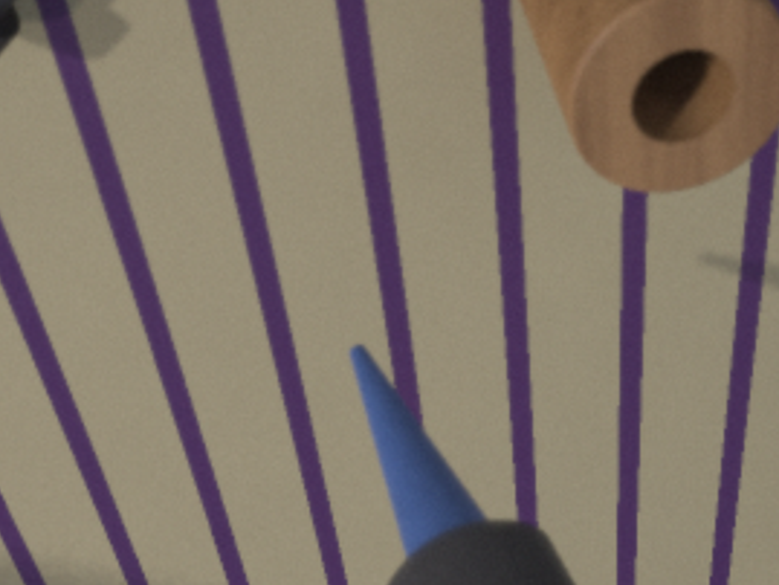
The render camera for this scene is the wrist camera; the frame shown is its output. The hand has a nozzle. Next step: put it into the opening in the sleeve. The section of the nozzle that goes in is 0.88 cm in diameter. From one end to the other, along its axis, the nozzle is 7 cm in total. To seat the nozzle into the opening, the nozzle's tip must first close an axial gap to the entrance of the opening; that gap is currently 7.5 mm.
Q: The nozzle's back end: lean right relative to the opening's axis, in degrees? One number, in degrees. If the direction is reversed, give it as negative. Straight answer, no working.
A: 13
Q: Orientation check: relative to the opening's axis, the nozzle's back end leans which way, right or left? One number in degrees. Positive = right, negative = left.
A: 13
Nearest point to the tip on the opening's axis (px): (704, 138)
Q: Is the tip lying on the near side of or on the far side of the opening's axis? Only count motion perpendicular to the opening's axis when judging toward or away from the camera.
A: Far side
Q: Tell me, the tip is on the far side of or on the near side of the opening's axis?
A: Far side
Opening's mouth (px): (682, 97)
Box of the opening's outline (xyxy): [630, 49, 734, 142]
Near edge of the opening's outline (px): (675, 51)
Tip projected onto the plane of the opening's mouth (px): (353, 306)
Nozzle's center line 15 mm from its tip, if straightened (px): (368, 455)
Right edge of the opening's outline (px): (734, 81)
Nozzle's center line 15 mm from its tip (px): (405, 450)
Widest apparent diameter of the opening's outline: 111 px
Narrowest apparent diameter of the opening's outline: 86 px
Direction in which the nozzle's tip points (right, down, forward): [-0.29, -0.65, 0.70]
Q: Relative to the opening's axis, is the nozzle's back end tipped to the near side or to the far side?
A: Far side
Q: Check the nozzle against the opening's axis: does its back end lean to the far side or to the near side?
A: Far side
